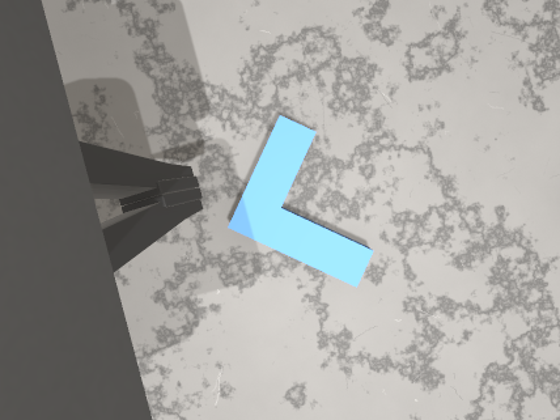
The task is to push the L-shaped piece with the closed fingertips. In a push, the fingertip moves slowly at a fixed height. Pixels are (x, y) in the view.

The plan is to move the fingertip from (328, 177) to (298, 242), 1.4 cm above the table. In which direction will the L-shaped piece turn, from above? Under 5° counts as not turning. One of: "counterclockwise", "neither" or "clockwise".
clockwise
